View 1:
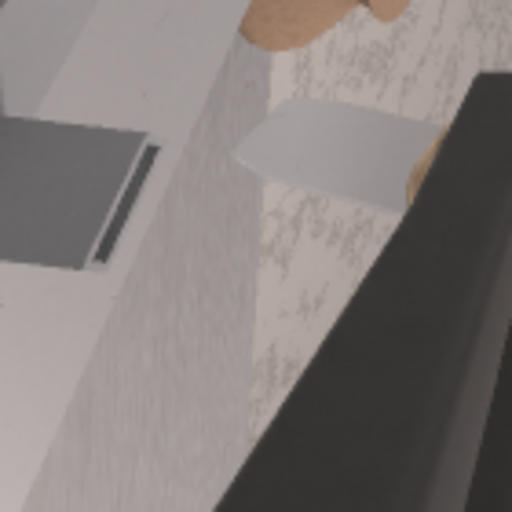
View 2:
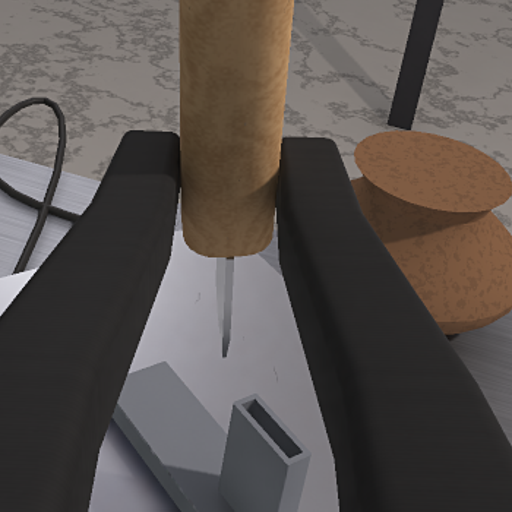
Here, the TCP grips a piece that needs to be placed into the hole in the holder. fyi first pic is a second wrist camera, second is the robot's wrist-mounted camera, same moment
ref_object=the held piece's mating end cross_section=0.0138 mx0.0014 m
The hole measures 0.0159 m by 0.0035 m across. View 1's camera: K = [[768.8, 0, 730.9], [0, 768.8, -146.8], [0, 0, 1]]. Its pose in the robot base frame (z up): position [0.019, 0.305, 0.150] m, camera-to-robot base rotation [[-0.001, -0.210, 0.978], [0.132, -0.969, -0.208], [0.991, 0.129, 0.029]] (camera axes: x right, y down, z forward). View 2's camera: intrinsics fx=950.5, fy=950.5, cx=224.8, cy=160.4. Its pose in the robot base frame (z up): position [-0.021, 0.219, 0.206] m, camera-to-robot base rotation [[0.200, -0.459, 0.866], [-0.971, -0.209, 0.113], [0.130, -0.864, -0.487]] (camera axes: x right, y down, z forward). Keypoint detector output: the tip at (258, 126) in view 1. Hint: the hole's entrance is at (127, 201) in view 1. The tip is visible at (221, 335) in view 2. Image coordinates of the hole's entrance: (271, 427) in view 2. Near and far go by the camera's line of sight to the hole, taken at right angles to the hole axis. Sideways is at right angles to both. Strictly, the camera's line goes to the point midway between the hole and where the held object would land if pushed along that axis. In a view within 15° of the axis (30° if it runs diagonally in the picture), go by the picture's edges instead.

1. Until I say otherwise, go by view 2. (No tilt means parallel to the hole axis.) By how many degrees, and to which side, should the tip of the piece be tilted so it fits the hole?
4° to the left

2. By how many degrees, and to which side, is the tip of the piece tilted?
4° to the right

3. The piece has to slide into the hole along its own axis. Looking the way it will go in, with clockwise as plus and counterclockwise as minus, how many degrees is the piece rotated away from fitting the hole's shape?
+28°

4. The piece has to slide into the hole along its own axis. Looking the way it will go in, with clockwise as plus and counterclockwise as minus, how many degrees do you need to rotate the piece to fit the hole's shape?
-28°

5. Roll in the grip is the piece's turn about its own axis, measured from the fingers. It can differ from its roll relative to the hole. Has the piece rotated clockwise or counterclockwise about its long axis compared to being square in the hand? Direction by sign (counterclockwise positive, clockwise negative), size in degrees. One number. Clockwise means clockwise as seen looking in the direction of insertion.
7

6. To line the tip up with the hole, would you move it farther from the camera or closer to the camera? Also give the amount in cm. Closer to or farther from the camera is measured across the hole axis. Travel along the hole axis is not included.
Closer, 0.34 cm

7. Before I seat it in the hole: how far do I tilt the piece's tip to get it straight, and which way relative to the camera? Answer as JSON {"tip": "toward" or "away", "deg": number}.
{"tip": "toward", "deg": 15}
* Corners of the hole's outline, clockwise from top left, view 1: (148, 142), (160, 146), (106, 262), (91, 261)
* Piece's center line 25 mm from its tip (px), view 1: (405, 165)
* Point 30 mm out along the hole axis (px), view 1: (333, 224)
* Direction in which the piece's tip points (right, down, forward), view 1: [-0.96, -0.13, 0.23]
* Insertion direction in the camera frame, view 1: [-0.99, -0.13, -0.03]
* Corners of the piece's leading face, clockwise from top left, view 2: (217, 313), (221, 313), (226, 357), (222, 357)
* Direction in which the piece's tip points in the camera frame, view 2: [-0.03, 0.73, 0.69]
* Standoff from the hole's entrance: 1.75 cm
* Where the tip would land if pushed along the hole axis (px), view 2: (210, 402)
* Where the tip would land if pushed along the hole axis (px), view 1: (138, 112)

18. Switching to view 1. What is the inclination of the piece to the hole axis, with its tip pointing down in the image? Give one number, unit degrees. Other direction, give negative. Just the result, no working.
-7

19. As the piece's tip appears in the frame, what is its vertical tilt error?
Tip tilted up
